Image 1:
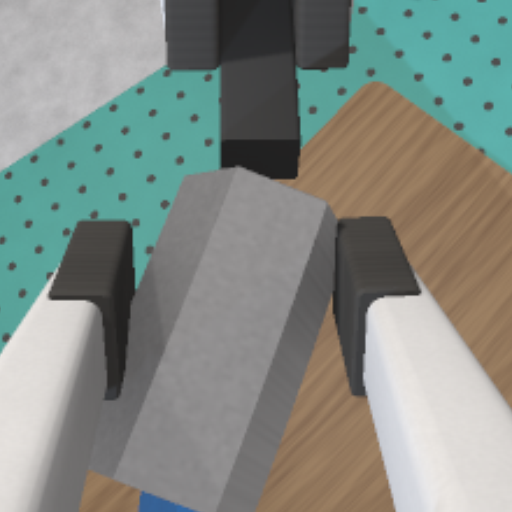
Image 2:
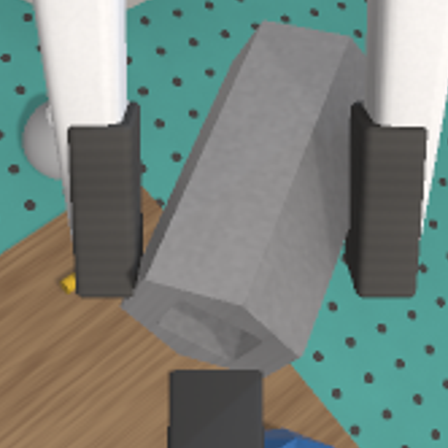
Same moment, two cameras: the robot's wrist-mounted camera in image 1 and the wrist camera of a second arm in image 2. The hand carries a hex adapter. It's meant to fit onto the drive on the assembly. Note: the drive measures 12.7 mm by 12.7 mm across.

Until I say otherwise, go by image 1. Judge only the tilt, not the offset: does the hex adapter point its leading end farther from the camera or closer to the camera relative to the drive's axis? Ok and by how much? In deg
6 deg closer
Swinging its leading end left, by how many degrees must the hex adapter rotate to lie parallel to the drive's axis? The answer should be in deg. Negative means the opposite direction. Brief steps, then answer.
Leading end at x=268, y=207
30 mm back along its center line: x=201, y=384
If it were straight, that would be at x=273, y=390
The difference has a component of 73.5 px left
At about 6.88 px/mm, that's 73.5 / 6.88 = 10.7 mm
Its rear end leans asin(10.7 / 30) = 21° that way, so its leading end points right
So: 21
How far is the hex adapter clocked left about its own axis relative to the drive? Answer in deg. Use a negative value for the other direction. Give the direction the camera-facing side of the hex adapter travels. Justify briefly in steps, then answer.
Across its leading end, its midline runs from x=201, y=194 to x=339, y=221
Matched to the drive, that would run from x=195, y=183 to x=341, y=231
So it's rolled about 19° left
So: 19
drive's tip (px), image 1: x=259, y=160
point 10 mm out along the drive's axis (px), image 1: x=261, y=215
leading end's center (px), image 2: x=207, y=332
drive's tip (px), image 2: x=215, y=381
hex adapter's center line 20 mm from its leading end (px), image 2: x=255, y=217
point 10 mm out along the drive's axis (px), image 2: x=215, y=312
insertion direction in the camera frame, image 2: [0.00, 0.96, -0.28]
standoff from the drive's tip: 7.6 mm
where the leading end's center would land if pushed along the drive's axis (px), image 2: x=207, y=384
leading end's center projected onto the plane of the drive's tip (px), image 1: x=266, y=166
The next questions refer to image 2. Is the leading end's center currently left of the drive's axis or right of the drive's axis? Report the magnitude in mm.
1.1 mm left
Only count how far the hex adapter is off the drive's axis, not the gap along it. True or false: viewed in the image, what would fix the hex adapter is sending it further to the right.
True
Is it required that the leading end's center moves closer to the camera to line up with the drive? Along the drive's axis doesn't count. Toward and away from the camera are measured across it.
yes
